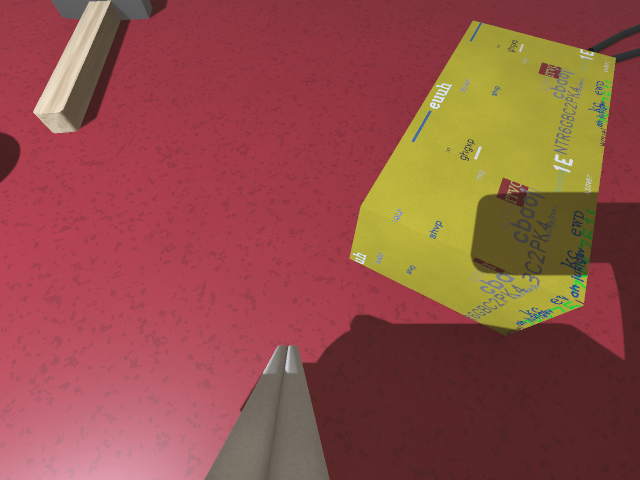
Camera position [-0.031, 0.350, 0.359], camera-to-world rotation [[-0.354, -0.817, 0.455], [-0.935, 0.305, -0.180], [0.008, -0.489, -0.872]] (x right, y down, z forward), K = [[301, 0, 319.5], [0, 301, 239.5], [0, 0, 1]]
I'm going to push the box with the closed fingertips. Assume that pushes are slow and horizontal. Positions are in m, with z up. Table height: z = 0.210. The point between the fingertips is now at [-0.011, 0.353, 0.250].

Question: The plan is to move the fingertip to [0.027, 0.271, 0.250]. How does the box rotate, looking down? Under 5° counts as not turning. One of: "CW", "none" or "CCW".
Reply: none

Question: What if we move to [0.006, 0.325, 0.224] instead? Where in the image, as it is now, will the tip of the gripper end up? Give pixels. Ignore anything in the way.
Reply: [338, 302]

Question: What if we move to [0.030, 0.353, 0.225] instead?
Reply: [266, 274]

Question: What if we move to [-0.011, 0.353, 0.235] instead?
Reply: [291, 356]
